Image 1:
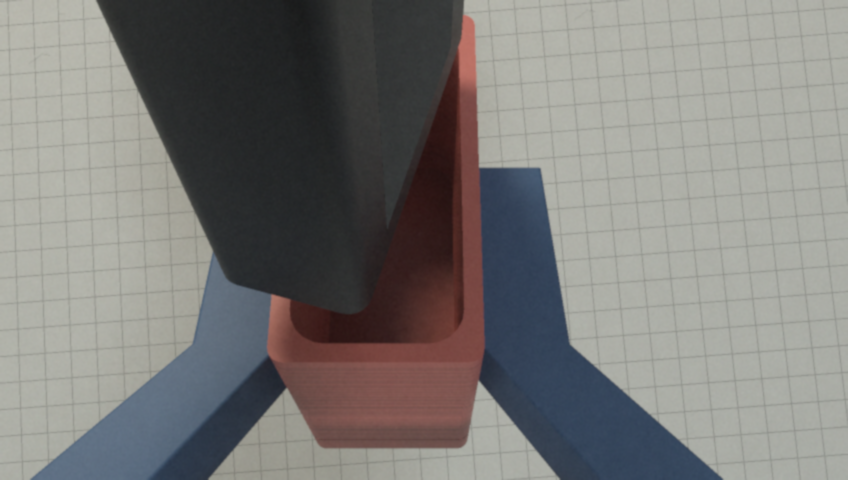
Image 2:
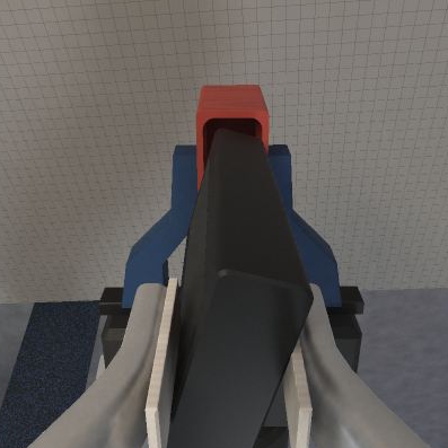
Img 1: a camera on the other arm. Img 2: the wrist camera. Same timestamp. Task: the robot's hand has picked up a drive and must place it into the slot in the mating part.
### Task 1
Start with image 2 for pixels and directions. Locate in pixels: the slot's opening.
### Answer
(232, 181)

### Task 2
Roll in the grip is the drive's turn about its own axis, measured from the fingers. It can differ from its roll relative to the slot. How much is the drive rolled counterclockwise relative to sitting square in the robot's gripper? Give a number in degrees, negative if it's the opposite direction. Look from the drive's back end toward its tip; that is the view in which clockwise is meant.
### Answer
-15.7

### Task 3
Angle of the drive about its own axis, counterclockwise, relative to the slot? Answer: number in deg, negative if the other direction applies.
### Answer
-15.8

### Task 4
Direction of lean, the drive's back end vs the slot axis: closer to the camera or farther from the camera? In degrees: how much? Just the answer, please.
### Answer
closer, 2.2 degrees

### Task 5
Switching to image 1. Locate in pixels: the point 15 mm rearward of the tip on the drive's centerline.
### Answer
(340, 48)

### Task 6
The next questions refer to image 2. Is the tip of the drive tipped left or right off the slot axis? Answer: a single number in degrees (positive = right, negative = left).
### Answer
-0.8

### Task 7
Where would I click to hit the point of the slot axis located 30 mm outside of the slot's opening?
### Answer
(234, 221)

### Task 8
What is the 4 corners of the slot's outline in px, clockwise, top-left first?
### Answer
(202, 117), (262, 117), (259, 238), (205, 239)

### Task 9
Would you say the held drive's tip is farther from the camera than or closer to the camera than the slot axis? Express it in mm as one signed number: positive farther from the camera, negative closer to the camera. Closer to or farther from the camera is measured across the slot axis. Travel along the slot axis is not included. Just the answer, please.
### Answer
+1

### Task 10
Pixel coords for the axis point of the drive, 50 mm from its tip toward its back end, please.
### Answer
(227, 268)

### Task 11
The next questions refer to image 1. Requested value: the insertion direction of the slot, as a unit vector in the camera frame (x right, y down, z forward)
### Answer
[0.00, 0.44, 0.90]

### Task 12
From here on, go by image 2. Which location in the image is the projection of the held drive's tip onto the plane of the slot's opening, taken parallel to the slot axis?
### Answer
(223, 183)

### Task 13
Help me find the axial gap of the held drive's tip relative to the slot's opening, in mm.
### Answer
7 mm

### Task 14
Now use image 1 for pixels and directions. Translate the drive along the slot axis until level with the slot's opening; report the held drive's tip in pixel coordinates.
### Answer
(356, 175)

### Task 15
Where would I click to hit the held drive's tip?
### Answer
(352, 143)

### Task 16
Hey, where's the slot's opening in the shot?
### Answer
(380, 170)

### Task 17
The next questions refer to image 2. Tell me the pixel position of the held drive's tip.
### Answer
(223, 191)
